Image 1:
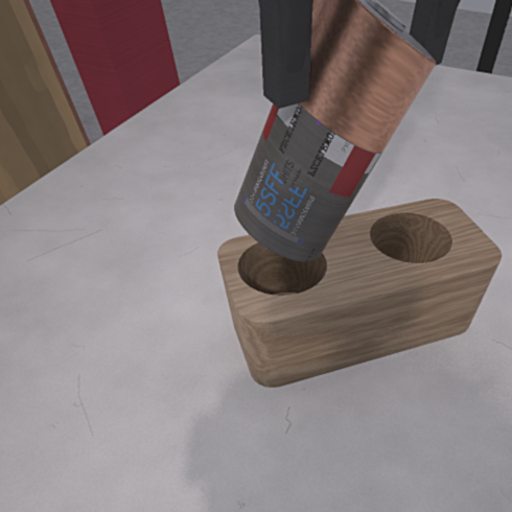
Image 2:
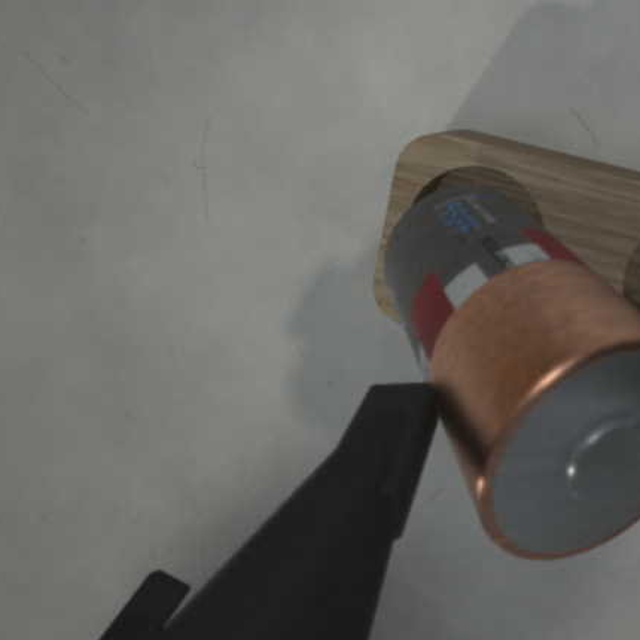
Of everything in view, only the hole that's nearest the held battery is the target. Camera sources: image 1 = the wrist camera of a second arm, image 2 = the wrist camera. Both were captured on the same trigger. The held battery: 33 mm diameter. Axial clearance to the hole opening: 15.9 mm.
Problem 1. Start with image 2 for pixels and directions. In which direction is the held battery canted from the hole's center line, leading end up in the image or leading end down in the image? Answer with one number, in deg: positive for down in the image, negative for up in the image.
-11
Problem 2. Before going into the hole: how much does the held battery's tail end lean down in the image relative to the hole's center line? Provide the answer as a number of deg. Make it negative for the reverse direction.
+11
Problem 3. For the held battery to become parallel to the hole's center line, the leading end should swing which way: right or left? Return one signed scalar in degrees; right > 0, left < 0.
+26
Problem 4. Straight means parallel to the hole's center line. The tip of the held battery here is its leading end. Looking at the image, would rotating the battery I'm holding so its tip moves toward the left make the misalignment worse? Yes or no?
Yes
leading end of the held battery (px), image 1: (279, 228)
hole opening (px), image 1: (282, 264)
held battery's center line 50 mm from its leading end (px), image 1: (359, 67)
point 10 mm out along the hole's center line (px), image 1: (280, 241)
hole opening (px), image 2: (475, 234)
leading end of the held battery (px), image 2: (461, 256)
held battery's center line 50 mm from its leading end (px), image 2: (565, 400)
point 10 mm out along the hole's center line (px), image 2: (469, 244)
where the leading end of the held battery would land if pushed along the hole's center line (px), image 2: (472, 239)
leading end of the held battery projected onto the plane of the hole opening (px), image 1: (282, 267)
